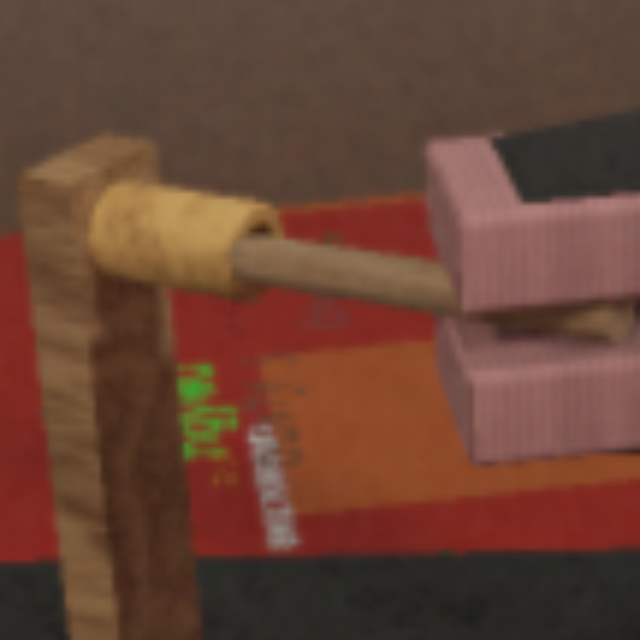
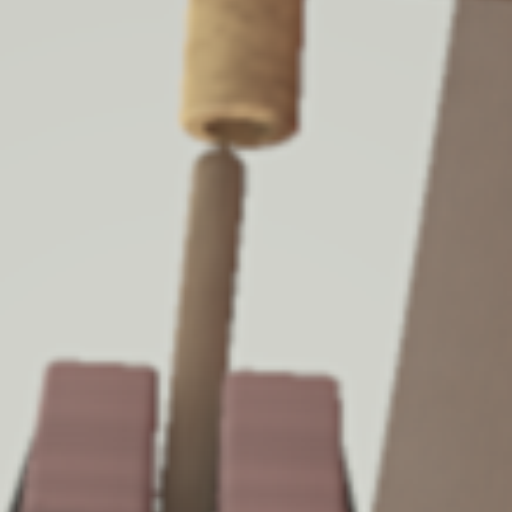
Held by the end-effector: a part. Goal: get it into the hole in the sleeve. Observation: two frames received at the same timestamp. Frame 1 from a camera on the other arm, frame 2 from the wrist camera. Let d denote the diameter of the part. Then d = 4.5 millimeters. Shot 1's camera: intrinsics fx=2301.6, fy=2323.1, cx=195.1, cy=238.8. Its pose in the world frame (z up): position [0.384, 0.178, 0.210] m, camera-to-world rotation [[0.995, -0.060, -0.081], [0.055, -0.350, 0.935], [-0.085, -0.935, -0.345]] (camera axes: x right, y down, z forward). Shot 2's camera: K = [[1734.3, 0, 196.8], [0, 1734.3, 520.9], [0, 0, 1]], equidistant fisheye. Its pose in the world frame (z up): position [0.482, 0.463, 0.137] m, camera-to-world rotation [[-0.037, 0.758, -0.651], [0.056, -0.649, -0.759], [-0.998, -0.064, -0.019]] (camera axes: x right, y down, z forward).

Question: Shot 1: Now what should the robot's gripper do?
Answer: Tilt the part's back end 2 deg away from the camera, pivoting on its tip. Move the part 1 mm up in the image and 4 mm away from the camera. Then guide it straight in.
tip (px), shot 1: (234, 256)
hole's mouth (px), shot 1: (258, 253)
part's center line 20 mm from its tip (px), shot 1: (415, 284)
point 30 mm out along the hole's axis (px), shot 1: (540, 303)
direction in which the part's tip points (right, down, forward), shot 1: [-0.79, -0.12, 0.61]
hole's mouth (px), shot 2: (239, 130)
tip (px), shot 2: (221, 148)
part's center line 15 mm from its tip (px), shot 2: (203, 329)
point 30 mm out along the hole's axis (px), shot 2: (216, 511)
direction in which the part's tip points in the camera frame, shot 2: [0.10, -0.99, 0.11]
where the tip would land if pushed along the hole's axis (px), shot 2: (221, 146)
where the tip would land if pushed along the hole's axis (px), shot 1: (233, 256)

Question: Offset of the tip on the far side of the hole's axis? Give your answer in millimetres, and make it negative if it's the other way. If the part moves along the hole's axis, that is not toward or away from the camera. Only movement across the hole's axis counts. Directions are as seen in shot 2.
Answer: +4

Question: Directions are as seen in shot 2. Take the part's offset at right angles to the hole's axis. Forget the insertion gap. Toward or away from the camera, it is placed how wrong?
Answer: Too far away from the camera
